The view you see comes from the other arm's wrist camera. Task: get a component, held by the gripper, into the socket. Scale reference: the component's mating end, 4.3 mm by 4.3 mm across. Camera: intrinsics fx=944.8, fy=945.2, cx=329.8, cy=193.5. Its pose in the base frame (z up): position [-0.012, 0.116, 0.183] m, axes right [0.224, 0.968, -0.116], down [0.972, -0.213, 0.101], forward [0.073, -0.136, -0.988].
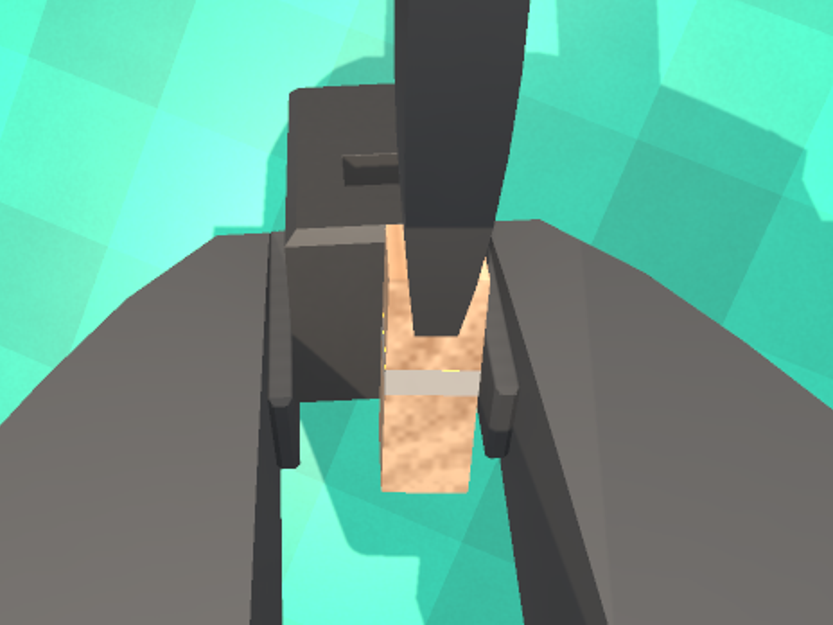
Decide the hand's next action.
Tilt the component's rear end 2° left, pivoting on its tip. Twist it 2° counterclockwise, as seen from its rear end. Shift the component 3 mm left and 31 mm farther from the camera. Then guide it straight in.

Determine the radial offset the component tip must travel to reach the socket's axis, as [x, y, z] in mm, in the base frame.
[-13.9, -1.4, -28.0]

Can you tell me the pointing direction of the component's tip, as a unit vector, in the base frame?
[0.87, -0.25, -0.42]

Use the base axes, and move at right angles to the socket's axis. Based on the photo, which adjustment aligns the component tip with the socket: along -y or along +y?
-y

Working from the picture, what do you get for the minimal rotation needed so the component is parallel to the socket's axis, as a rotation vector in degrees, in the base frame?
[1, 0, 2]

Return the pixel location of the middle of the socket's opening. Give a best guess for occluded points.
[373, 169]

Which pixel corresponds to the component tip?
[421, 461]

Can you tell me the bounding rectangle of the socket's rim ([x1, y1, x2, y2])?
[342, 153, 407, 185]

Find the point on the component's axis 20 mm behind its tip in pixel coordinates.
[445, 109]

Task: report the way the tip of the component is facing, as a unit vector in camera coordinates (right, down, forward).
[0.00, 0.86, 0.51]

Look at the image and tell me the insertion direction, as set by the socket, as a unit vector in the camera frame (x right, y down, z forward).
[0.04, 0.86, 0.51]

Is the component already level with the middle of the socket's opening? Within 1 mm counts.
Yes

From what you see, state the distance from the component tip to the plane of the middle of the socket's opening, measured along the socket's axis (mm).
0 mm

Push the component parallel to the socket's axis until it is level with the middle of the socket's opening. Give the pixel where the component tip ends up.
[421, 467]

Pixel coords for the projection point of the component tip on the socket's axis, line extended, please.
[373, 164]

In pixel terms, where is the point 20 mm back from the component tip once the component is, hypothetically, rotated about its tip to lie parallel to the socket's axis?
[424, 109]
